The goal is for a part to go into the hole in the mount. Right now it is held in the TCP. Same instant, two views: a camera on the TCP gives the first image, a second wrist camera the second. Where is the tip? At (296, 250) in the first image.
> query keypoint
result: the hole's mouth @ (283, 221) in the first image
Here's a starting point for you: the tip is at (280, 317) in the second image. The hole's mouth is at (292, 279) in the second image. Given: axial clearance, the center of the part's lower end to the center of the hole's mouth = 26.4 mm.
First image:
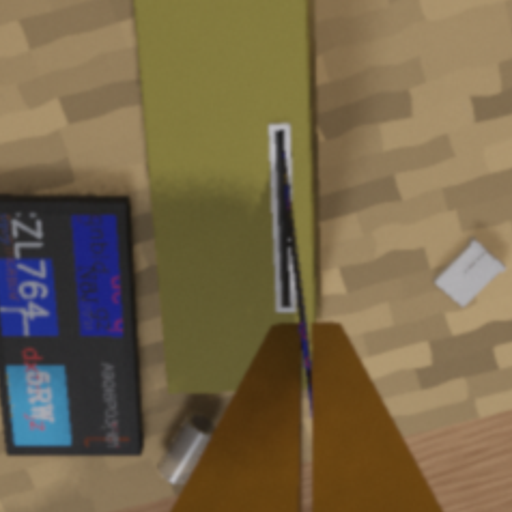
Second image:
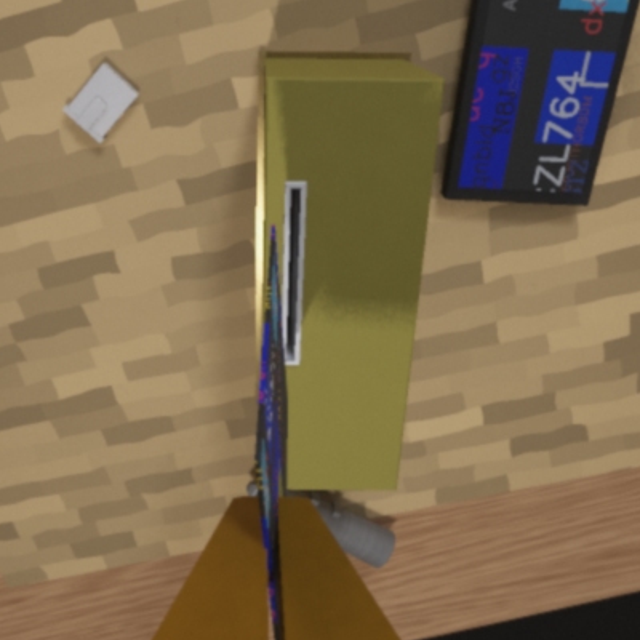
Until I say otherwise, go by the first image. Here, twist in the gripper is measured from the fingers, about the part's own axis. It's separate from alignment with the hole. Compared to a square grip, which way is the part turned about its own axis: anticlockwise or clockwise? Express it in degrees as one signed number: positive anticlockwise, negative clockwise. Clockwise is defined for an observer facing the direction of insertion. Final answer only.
5
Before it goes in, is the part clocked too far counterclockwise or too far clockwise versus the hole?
counterclockwise
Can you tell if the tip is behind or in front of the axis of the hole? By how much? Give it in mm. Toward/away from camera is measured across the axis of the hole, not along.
0.8 mm in front
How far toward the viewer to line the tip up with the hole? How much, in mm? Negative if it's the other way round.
-0.8
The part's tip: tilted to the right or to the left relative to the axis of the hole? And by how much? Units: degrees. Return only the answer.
2° left
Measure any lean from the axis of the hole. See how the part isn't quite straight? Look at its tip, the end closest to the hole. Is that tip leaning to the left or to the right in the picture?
Left
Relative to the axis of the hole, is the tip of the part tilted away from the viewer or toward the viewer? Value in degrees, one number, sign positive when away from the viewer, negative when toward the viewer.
6
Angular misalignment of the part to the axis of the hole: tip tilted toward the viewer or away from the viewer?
away
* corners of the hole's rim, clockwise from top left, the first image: (274, 129), (284, 129), (291, 307), (281, 308)
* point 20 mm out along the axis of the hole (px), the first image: (281, 244)
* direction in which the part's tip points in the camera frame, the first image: [-0.06, -0.25, 0.97]
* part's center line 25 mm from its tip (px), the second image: (278, 371)
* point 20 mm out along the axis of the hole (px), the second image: (295, 306)
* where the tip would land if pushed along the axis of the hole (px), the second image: (278, 280)
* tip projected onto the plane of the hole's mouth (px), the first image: (297, 220)
